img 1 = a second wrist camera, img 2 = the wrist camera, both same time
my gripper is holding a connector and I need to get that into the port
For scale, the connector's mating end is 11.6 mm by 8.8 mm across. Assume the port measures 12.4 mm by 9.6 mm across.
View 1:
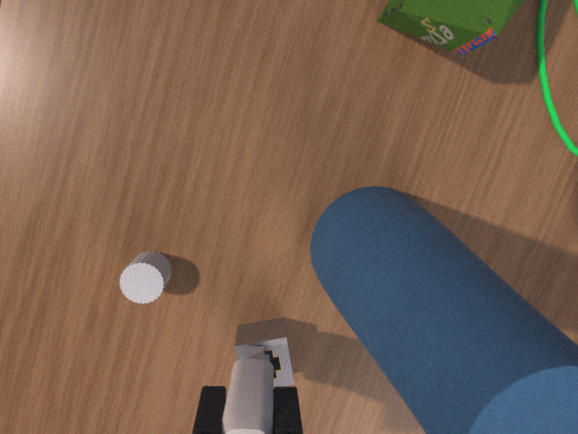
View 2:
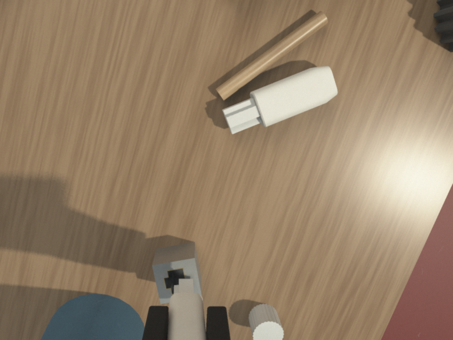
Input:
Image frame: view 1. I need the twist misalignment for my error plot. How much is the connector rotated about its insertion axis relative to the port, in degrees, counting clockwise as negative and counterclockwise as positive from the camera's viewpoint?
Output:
-12°
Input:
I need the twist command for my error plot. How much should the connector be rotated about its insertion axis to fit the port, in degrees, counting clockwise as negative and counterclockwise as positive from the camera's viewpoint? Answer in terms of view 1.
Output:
12°
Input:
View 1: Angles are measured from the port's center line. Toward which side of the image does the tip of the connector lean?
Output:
Right
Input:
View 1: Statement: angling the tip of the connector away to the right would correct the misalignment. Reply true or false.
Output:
false
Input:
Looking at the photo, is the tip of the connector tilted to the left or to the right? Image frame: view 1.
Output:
To the right.
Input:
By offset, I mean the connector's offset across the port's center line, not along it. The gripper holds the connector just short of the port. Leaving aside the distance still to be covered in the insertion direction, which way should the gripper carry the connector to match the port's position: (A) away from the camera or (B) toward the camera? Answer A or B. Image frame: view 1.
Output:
A
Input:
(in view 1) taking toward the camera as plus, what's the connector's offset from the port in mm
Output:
+3 mm
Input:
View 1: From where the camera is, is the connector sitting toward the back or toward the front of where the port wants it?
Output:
front
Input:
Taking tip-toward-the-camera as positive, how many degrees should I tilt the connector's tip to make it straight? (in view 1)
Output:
2 degrees
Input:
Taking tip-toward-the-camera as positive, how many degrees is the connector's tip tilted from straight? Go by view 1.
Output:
-2 degrees
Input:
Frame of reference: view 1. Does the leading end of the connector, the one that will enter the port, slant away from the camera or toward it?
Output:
away
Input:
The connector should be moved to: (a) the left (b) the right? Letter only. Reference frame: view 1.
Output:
b
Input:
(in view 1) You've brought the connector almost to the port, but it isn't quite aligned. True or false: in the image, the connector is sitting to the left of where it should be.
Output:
True
